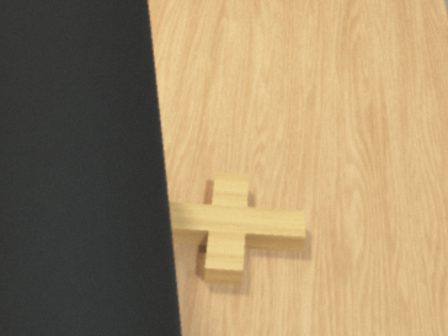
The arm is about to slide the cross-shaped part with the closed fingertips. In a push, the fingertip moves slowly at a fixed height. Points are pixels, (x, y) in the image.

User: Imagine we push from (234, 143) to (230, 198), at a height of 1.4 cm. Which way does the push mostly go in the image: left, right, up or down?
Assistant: down

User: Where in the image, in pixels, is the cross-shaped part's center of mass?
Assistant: (227, 226)

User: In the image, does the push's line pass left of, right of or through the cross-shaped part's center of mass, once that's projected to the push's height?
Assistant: Through it

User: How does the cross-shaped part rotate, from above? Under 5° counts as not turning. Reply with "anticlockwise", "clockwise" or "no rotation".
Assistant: no rotation
